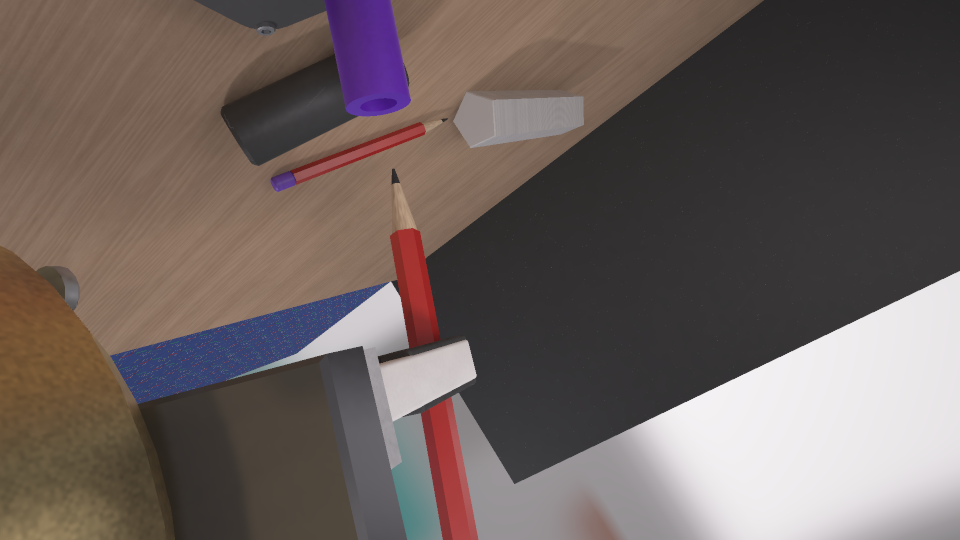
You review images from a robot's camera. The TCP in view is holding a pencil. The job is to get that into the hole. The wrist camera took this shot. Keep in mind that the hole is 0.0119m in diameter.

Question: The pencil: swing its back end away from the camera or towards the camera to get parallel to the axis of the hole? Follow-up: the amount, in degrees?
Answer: 13.8° away

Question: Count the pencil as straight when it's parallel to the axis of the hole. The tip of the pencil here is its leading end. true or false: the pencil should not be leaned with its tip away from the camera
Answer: true

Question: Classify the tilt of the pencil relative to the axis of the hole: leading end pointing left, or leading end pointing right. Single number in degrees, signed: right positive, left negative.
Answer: 0.9

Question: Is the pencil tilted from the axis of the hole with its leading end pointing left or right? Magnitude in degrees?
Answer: 0.9° right

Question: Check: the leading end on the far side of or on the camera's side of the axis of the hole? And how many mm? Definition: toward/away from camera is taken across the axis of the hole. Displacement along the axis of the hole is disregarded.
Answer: 0.2 mm to the far side

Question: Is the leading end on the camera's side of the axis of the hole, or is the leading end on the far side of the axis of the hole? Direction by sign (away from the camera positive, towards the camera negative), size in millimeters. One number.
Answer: 0.2

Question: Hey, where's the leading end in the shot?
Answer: [393, 169]

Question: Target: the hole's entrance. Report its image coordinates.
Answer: [378, 105]

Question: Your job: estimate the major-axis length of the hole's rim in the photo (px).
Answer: 37

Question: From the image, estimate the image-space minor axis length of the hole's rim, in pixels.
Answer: 12

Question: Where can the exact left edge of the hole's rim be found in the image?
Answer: [360, 108]

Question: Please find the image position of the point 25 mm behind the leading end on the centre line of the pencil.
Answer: [406, 242]

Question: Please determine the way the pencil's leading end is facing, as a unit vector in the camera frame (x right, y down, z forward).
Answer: [-0.20, -0.95, 0.24]

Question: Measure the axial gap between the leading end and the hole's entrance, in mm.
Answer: 20.9

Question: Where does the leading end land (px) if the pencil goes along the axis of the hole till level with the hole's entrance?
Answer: [380, 105]

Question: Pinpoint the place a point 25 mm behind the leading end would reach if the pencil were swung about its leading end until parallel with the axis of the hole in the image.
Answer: [408, 245]
